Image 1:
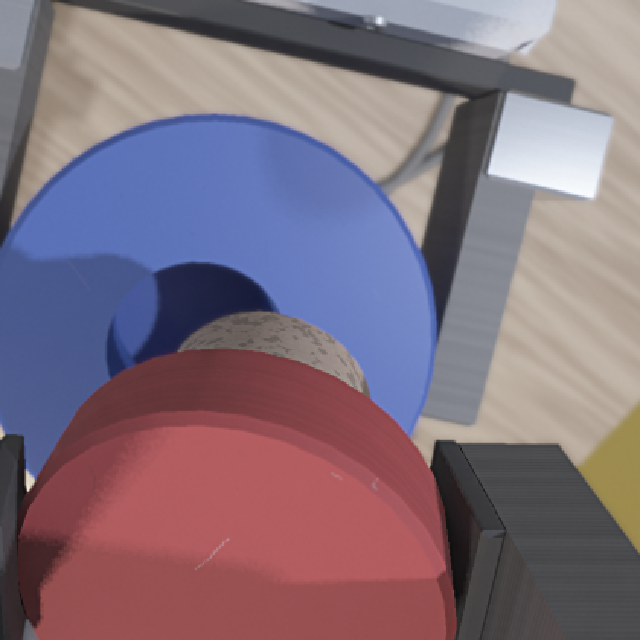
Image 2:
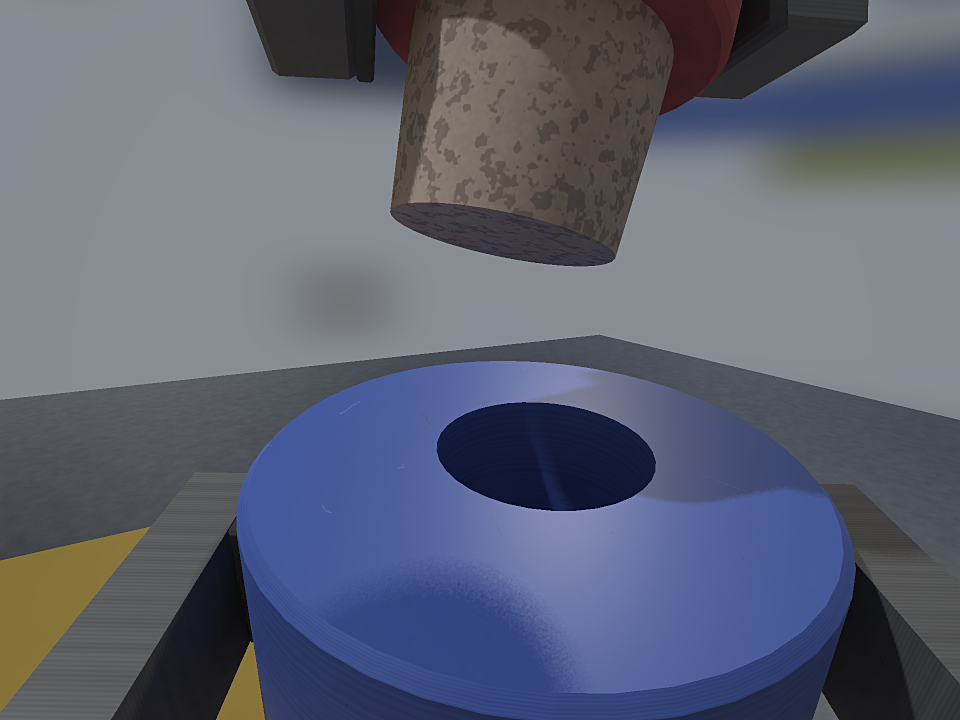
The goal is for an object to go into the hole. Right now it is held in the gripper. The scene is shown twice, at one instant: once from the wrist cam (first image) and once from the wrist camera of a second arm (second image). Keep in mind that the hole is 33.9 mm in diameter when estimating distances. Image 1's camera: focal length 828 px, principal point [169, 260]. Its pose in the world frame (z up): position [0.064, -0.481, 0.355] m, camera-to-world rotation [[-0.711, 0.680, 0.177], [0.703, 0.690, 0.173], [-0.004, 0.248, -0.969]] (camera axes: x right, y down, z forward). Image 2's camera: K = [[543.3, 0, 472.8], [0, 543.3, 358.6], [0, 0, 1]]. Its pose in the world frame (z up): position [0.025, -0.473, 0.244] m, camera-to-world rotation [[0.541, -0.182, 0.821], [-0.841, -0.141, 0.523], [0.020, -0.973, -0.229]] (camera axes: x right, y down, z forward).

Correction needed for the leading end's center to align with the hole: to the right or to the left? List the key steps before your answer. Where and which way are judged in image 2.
Leading end at [501, 238], hole at [543, 446]
Gap along the axis ≈ 32.5 mm
Pushed straight in, it lands at [493, 452]
Its miss has a component of 50.0 px to the left
Scale that way ≈ 6.42 px/mm
Offset = 50.0 / 6.42 = 7.8 mm
Answer: right
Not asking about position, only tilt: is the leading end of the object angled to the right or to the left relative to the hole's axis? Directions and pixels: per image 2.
left
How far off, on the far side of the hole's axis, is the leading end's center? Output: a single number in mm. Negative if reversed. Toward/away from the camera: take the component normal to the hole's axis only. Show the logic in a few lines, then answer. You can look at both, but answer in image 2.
Image 2: leading end at [501, 238], hole at [543, 446]
Image 1: leading end at [265, 405], hole at [197, 352]
Let g be the gap along the axis, d the offset away from image 2's camera, and s the offset to the right in image 2
s ≈ -7.8 mm
In image 2 it looks 26.9 mm out along the axis: 0.88 g + 0.48 d + 0.02 s = 26.9
In image 1 it looks 9.6 mm out along the axis: 0.25 g + 0.83 d - 0.49 s = 9.6
Solving: g = 32.2 mm, d = -2.8 mm
Answer: -2.8
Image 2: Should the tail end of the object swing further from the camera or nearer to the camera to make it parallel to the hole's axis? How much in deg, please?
19° nearer
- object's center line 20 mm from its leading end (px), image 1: [246, 491]
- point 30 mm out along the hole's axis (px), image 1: [207, 401]
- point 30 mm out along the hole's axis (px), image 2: [557, 256]
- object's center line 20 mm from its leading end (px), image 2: [532, 90]
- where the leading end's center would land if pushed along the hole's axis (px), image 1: [242, 350]
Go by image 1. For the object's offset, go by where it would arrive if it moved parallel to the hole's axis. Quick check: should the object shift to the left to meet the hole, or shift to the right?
It should shift to the left.
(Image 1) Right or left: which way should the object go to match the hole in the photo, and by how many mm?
Left, 8.3 mm
